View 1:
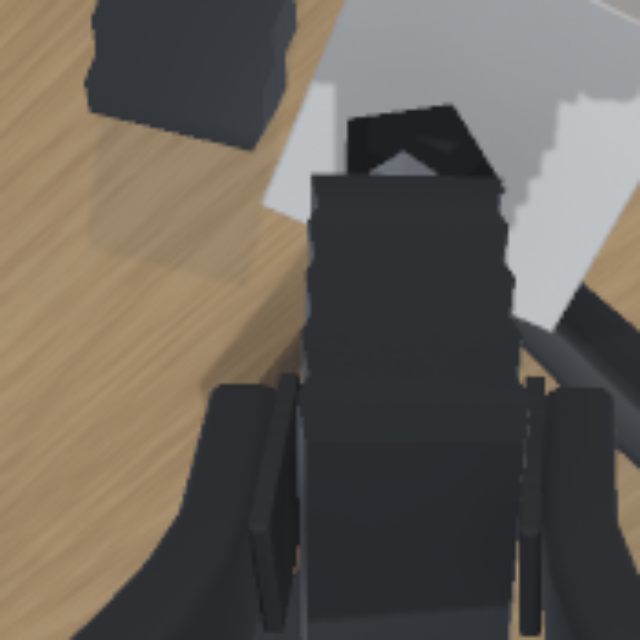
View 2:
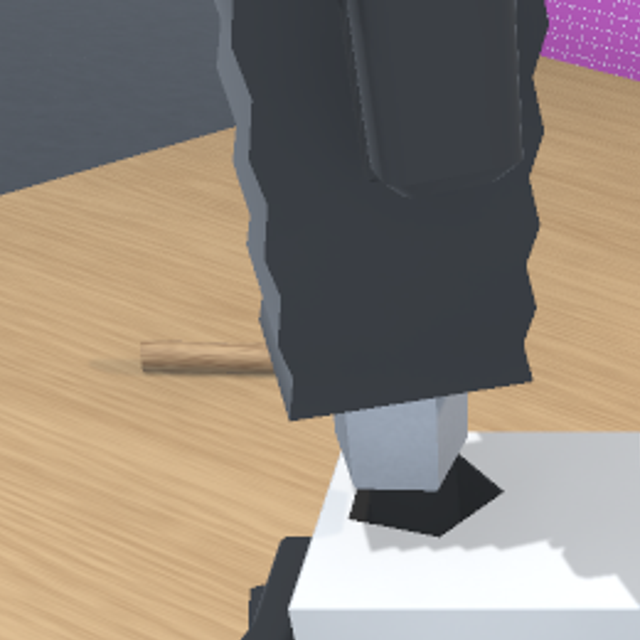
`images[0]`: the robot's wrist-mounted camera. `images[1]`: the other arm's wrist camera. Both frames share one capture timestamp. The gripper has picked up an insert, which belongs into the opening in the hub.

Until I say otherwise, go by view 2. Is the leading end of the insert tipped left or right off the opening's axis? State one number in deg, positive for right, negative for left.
-3
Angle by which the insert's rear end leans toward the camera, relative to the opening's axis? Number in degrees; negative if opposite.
9
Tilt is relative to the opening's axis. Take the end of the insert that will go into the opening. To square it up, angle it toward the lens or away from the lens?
Toward the lens
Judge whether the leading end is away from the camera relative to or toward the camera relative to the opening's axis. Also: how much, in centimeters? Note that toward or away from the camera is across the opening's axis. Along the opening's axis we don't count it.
away, 0.1 cm
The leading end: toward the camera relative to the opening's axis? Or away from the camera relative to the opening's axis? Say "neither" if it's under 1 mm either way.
neither
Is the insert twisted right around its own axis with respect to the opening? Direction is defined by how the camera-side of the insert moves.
yes
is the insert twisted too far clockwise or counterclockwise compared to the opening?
counterclockwise
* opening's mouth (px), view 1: (417, 177)
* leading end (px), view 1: (402, 216)
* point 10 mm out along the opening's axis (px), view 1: (404, 221)
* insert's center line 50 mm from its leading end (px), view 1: (409, 498)
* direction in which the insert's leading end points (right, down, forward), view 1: [-0.06, -0.61, 0.79]
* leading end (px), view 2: (400, 453)
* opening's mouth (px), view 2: (422, 491)
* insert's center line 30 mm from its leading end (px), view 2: (386, 230)
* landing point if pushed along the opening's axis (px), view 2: (405, 491)
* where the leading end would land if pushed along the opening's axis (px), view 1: (409, 191)
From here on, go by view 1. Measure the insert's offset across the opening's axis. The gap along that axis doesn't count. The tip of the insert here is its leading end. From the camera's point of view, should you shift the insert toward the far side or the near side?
The near side
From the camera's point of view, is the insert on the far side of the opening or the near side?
The far side
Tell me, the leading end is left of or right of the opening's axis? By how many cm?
0.0 cm
